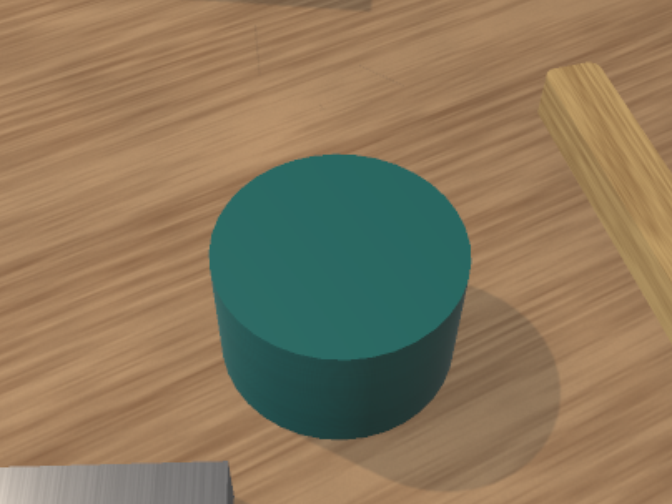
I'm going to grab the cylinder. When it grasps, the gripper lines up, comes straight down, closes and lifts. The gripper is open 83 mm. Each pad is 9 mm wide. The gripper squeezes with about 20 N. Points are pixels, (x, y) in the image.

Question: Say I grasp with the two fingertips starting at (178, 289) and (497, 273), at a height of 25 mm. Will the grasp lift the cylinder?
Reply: Yes
